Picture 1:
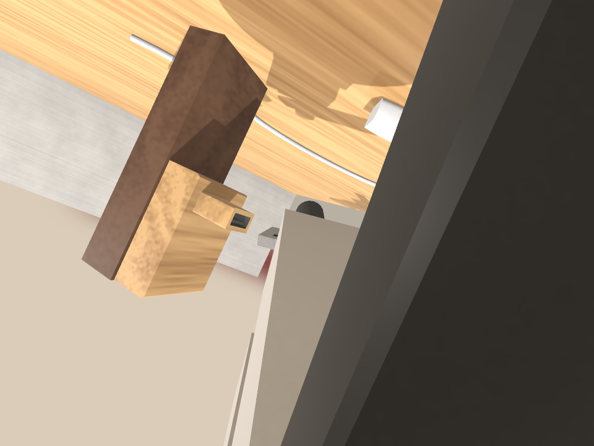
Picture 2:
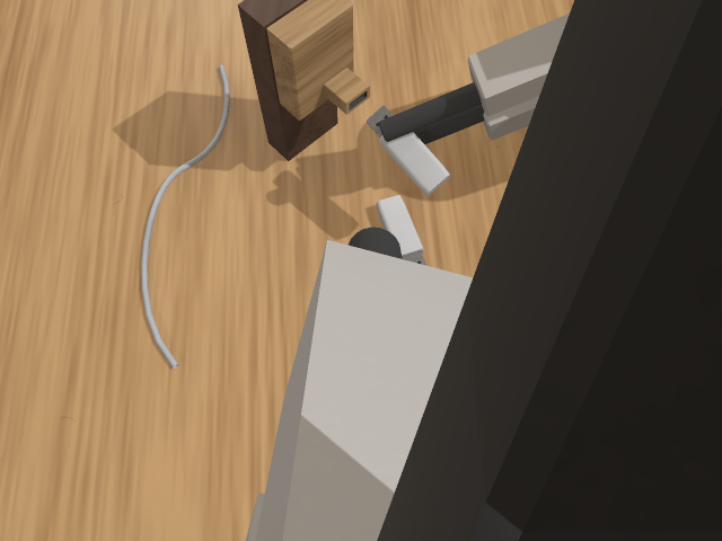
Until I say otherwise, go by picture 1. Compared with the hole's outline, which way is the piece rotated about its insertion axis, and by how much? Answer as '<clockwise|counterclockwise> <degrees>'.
counterclockwise 21.4

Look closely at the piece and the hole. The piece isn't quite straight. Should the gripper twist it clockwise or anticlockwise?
clockwise

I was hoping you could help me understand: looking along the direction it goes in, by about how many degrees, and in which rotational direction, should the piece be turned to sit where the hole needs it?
21.4° clockwise

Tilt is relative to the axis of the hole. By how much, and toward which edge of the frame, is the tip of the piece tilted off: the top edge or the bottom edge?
11.6° toward the bottom edge

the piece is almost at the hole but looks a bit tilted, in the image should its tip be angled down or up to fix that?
its tip should be angled up.

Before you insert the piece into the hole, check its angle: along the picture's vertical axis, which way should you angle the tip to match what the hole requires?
Up

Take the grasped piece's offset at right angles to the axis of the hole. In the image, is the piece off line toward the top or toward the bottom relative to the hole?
Toward the bottom
